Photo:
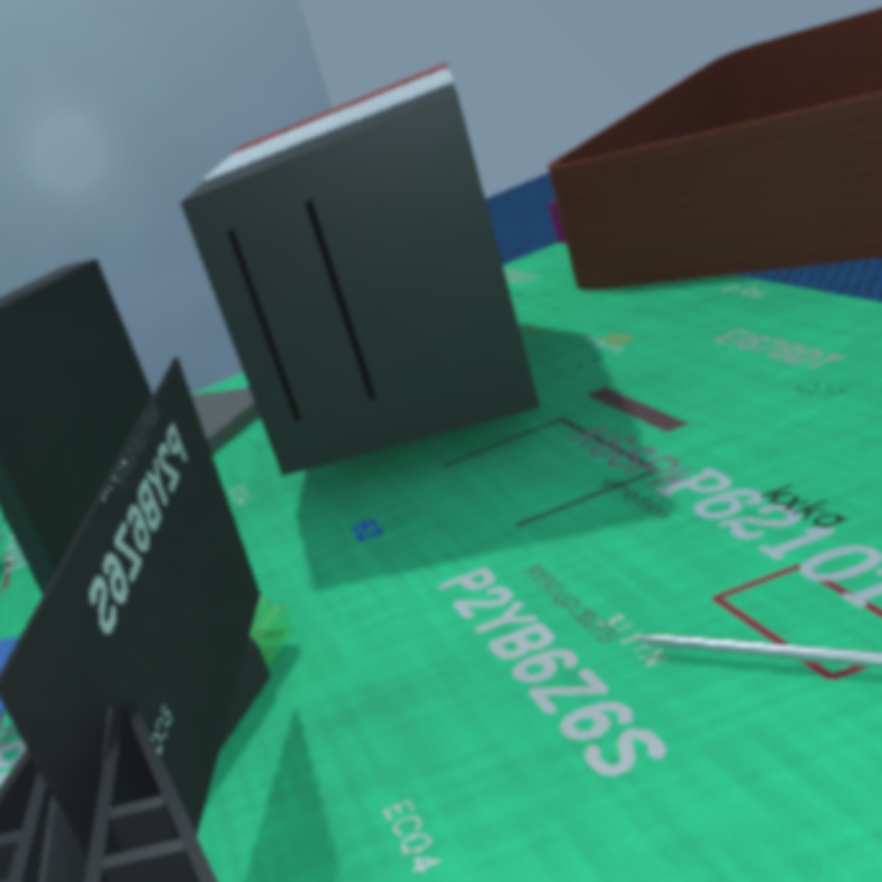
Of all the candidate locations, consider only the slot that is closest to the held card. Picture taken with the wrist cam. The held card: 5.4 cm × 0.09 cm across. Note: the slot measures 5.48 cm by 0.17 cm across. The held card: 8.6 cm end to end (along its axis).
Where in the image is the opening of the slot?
(265, 329)

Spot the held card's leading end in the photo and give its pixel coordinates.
(220, 482)

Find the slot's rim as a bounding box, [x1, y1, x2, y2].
[228, 232, 300, 419]

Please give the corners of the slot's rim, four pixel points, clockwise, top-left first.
(228, 234), (234, 232), (300, 418), (294, 419)

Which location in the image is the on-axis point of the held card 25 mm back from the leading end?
(192, 558)

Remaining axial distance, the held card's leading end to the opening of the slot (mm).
86 mm

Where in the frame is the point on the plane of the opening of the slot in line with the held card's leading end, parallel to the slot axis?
(274, 346)

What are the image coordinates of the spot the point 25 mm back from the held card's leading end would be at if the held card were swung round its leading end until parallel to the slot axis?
(195, 544)

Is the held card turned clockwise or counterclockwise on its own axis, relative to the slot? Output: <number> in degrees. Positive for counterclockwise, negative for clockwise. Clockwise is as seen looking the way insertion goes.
-4

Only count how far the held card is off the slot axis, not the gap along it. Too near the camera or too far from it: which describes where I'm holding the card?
Too far from it.

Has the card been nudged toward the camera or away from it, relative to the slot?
Away from it

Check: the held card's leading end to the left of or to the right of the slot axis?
Right

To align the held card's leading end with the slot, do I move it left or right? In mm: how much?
4 mm left

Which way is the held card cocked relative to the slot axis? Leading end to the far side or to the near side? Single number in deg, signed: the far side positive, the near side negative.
-7

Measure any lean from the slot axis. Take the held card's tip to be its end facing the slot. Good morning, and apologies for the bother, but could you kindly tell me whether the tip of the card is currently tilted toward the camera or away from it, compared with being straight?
Toward

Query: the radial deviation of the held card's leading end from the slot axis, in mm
5
